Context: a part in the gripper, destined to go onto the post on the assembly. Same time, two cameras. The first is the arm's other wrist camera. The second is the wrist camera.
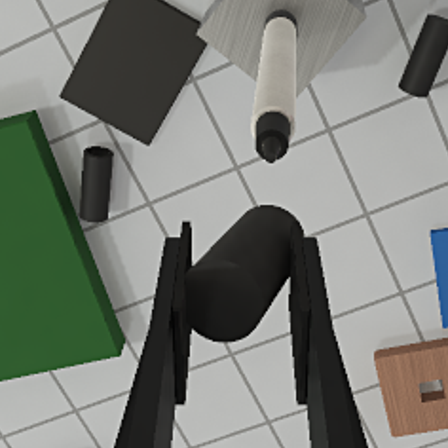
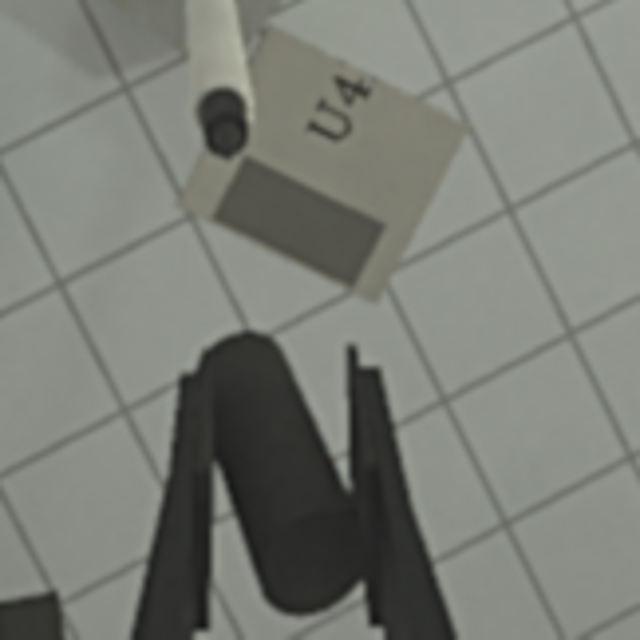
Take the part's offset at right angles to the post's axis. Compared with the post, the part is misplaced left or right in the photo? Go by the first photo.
Right

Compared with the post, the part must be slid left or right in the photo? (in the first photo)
Left

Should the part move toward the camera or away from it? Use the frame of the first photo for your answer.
away

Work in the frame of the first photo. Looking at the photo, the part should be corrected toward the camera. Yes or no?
No

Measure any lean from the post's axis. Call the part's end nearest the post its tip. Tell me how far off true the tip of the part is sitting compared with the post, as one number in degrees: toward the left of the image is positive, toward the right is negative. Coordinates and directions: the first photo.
-12°

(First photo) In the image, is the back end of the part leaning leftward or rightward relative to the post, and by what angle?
Leftward, 12°

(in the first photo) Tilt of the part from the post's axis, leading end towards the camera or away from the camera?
away
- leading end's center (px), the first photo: (269, 239)
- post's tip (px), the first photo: (270, 157)
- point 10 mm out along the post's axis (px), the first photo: (269, 175)
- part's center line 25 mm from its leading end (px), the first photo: (228, 291)
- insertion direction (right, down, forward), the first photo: [0.06, -0.42, 0.91]
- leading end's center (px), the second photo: (239, 374)
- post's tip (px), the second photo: (228, 152)
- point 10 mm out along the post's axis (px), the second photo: (231, 177)
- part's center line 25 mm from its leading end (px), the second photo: (303, 533)
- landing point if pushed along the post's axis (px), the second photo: (221, 194)
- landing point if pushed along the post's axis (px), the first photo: (276, 129)
